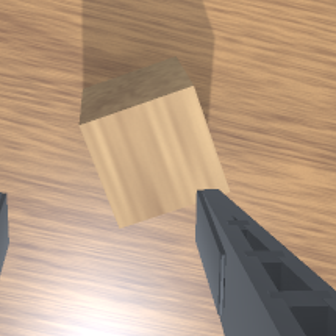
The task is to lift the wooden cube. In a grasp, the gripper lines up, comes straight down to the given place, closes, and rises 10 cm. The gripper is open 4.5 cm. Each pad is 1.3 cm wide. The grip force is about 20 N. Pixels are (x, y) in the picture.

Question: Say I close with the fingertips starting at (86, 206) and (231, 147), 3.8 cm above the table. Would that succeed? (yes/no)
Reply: no
